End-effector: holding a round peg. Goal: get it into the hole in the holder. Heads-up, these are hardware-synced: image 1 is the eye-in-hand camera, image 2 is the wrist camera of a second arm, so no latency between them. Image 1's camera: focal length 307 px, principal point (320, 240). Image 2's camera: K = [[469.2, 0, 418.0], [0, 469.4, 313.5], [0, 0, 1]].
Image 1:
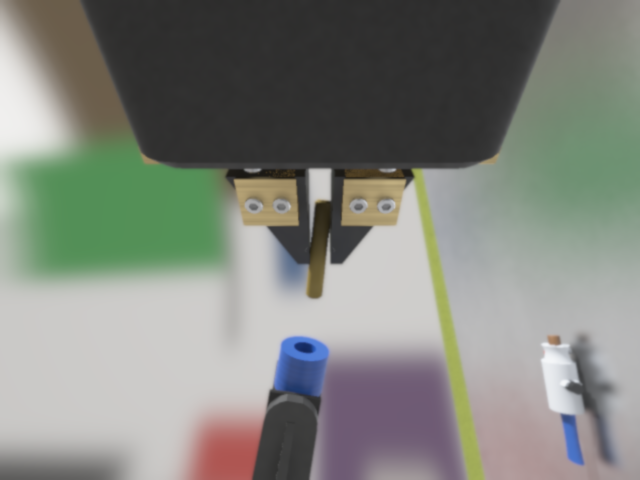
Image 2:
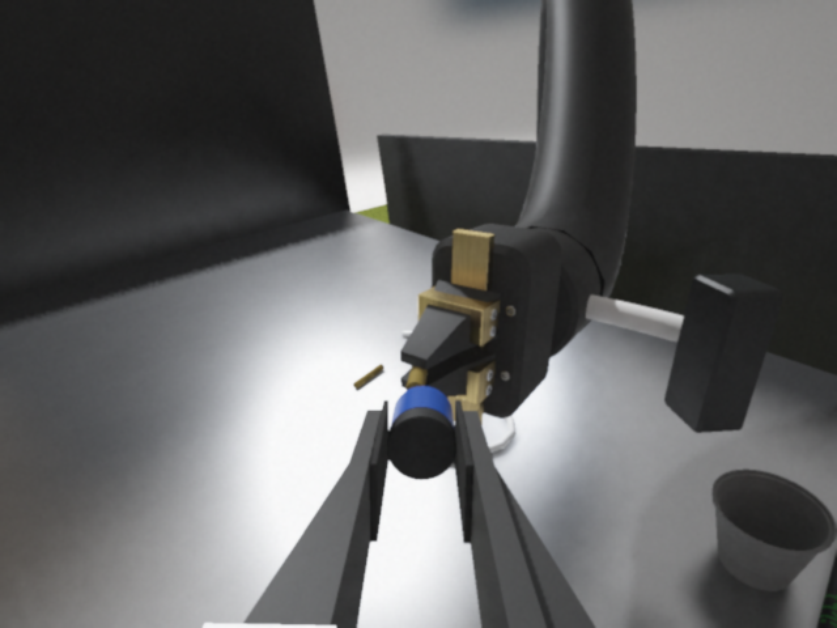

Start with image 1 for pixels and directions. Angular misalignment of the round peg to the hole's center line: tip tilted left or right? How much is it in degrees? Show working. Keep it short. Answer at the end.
Tip at (313, 296)
30 mm back along its center line: (321, 225)
If it were straight, that would be at (326, 225)
The difference has a component of 5.2 px left
At about 2.51 px/mm, that's 5.2 / 2.51 = 2.1 mm
Its rear end leans asin(2.1 / 30) = 4° that way, so its tip points right
=> 4° right
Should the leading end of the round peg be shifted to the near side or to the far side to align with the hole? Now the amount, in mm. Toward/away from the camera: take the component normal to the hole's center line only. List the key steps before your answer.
Image 1: tip at (313, 296), hole at (305, 347)
Image 2: tip at (414, 391), hole at (422, 414)
Let g be the gap along the axis, d the offset away from image 1's camera, and s the offset to the right in image 1
s ≈ -0.2 mm
In image 1 it looks 20.0 mm out along the axis: 0.89 g + 0.45 d = 20.0
In image 2 it looks -3.5 mm across the axis (right is positive): -1.0 d + 0.06 s = -3.5
Solving: g = 20.7 mm, d = 3.5 mm
=> 3.5 mm to the near side
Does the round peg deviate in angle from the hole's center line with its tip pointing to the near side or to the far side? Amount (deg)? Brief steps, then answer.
If it were straight, the round peg would be seen about 72° from end-on
It's seen about 69° from end-on
Its rear end leans 72 - 69 = 3° to the near side, so its tip points to the far side
=> 3° to the far side
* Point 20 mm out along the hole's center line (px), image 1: (313, 301)
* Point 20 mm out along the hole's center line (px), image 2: (423, 392)
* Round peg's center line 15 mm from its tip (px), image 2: (417, 375)
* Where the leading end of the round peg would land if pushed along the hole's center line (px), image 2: (412, 414)
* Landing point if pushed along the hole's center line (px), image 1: (305, 343)
